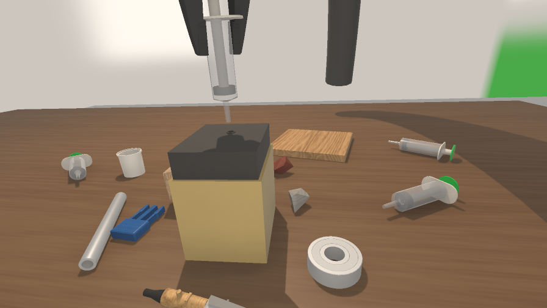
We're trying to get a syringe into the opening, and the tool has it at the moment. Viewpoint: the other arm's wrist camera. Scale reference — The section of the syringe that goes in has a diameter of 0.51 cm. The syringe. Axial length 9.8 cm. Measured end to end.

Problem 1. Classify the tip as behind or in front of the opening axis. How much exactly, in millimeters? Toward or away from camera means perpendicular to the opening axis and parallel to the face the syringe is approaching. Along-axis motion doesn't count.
Hard to tell from this view: probably between 8.0 mm in front and 7.0 mm behind. A closer look or another angle would help.
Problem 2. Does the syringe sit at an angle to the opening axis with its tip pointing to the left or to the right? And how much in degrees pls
1° right
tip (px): (228, 121)
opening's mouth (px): (230, 131)
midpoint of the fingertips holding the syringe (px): (219, 54)
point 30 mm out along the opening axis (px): (227, 98)
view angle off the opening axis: 75°
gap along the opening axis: 9.2 mm
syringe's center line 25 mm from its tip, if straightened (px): (225, 93)
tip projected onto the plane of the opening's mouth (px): (229, 131)
